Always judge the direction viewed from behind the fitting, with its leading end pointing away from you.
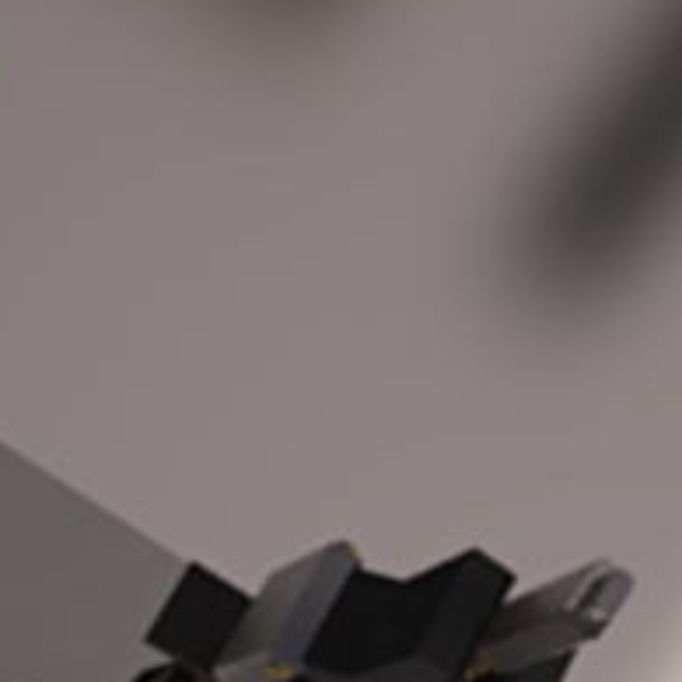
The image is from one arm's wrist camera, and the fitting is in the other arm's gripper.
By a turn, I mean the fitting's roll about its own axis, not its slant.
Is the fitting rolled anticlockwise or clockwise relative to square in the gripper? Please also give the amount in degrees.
8° anticlockwise
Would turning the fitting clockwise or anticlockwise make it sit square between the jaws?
clockwise
